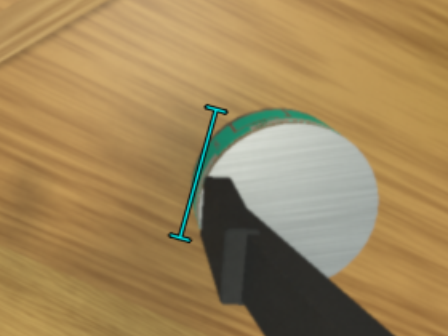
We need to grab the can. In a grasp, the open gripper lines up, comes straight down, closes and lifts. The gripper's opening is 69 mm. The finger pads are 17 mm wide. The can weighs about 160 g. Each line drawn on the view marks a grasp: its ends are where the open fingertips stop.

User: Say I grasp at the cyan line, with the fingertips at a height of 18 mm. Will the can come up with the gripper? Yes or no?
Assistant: No
